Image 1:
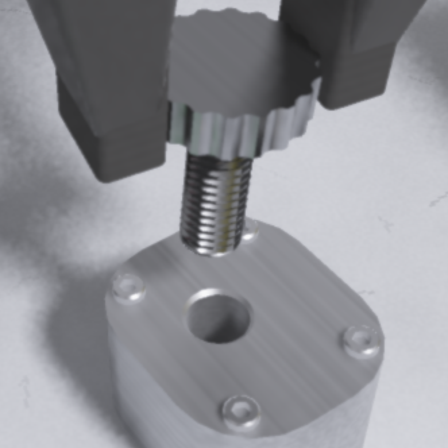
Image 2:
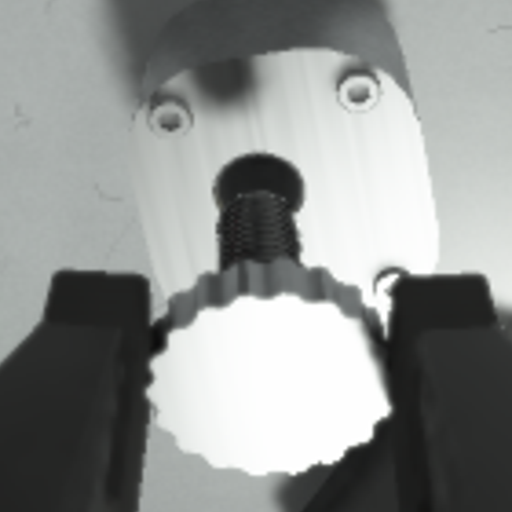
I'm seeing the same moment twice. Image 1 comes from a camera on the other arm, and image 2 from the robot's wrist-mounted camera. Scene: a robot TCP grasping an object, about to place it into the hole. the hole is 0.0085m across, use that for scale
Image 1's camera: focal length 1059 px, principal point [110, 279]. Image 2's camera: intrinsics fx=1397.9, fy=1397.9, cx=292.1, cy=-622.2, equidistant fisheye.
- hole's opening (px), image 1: [218, 315]
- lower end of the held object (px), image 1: [210, 236]
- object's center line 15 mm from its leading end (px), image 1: [220, 144]
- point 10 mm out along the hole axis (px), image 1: [220, 264]
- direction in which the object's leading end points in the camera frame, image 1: [-0.01, 0.66, 0.75]
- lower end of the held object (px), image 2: [257, 224]
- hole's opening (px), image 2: [259, 191]
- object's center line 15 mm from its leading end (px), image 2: [264, 309]
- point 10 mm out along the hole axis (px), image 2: [258, 237]
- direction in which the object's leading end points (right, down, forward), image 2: [-0.06, 0.06, 1.00]
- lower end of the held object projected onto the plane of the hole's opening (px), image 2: [259, 167]
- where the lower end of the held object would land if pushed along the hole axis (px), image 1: [208, 300]

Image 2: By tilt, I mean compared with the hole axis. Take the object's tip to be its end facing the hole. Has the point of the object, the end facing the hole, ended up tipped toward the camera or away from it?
Toward the camera

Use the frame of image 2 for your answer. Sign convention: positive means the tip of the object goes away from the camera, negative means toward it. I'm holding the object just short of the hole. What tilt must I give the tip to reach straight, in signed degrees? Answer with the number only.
2

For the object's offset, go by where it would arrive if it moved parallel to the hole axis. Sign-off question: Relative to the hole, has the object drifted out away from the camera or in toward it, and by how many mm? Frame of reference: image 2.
In toward the camera, 2.9 mm

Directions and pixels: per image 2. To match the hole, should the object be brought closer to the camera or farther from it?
Farther
